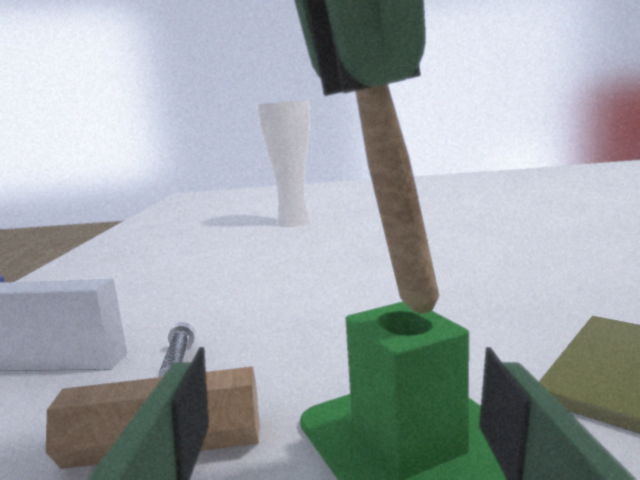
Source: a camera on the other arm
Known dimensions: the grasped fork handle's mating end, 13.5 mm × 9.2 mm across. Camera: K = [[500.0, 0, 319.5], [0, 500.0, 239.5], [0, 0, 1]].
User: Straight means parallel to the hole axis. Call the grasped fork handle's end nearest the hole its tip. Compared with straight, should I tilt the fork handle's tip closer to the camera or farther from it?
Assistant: Closer to the camera.
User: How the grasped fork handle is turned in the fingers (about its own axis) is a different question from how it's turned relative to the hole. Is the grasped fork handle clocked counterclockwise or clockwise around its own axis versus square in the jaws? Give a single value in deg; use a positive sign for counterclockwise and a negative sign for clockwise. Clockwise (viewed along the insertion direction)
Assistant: 0
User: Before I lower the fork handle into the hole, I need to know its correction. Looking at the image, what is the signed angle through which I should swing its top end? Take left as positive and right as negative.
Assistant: -10°
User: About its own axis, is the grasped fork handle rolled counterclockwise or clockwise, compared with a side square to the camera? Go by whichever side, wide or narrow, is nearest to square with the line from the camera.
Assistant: Counterclockwise
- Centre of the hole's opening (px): (403, 322)
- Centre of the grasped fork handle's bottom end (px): (421, 307)
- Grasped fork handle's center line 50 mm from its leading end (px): (383, 142)
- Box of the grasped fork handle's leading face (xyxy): [410, 301, 433, 313]
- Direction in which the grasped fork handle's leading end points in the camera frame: [0.26, 0.92, 0.29]
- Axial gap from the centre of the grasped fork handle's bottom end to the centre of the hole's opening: 4.5 mm
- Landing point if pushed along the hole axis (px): (422, 321)
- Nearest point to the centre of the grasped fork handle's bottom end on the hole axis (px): (403, 308)
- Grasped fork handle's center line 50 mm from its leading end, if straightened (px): (418, 135)
